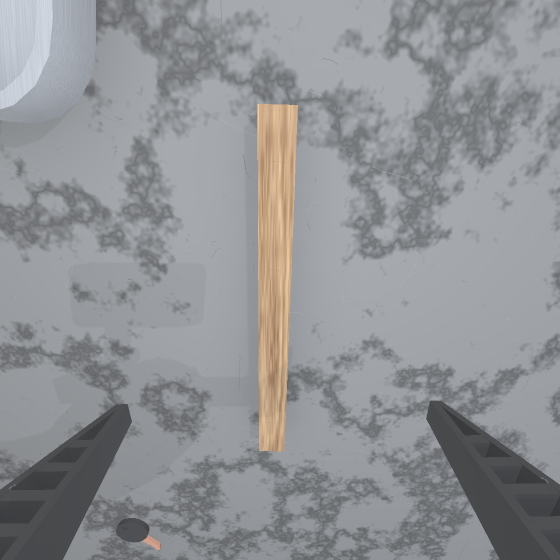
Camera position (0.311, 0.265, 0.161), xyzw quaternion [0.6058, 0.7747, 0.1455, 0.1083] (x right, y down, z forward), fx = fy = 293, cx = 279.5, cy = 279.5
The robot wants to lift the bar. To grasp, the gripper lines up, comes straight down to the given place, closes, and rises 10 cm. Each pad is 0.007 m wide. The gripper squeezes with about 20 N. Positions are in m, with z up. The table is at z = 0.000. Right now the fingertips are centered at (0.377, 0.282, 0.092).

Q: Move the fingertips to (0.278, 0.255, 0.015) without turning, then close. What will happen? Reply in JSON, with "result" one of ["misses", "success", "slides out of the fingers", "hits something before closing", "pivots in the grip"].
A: {"result": "misses"}

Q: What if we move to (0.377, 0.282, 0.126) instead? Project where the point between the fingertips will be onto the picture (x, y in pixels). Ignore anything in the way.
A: (280, 544)

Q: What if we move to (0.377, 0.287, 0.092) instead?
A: (293, 414)

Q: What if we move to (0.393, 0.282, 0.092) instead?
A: (267, 449)

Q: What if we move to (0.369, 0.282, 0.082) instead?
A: (285, 368)
